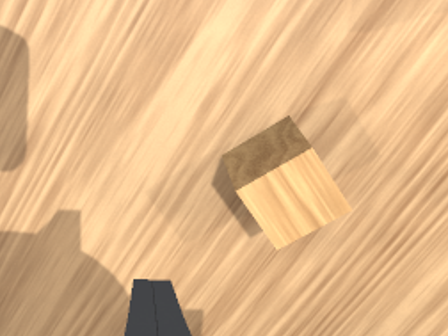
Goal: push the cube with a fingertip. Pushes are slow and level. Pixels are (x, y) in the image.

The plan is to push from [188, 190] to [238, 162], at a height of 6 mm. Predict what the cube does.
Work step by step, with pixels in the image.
In the image, it goes mostly right.
The center of mass is at [283, 181]. Projected to the push's height, it's at [276, 170].
The push's line passes above the center of mass.
Pushing right, above the center of mass, turns it clockwise.
Answer: It slides, and turns clockwise by about 25° (seen from above).
